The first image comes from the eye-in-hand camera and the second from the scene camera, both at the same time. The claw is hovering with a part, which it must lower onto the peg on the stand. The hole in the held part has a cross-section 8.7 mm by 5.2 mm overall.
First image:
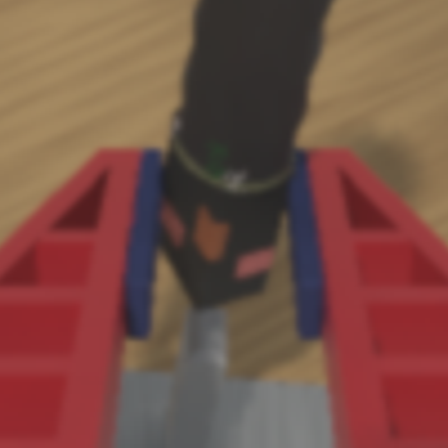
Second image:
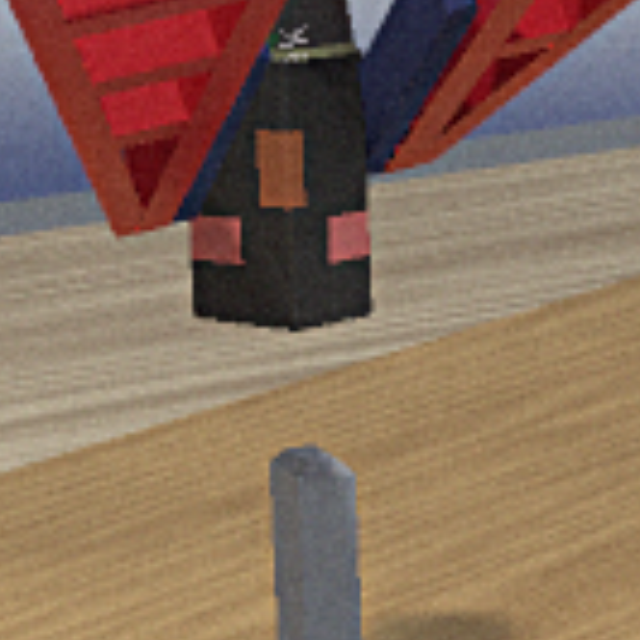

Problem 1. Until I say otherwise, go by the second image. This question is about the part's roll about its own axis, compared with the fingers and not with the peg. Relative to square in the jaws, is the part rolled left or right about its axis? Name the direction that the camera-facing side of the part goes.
right
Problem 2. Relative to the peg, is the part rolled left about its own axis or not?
no
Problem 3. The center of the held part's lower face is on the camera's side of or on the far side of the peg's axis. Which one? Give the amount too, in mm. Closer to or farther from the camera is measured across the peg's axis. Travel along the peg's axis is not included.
0.6 mm to the far side
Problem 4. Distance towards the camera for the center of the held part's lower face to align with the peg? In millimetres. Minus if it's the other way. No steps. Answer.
0.6
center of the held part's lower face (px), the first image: [208, 263]
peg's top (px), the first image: [208, 329]
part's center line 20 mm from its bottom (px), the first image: [232, 148]
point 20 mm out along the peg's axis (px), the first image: [232, 224]
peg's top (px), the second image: [311, 452]
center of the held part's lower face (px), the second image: [282, 317]
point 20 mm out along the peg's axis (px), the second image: [300, 210]
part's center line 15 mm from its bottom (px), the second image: [274, 132]
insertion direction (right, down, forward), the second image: [0.05, 0.94, 0.33]
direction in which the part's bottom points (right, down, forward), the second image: [0.05, 0.94, 0.33]
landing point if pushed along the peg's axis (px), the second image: [288, 452]
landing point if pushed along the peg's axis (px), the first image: [195, 320]
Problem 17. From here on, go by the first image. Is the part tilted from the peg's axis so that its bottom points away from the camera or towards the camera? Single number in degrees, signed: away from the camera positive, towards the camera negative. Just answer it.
0.0
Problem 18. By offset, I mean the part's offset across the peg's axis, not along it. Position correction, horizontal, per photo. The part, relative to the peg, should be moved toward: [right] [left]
Right
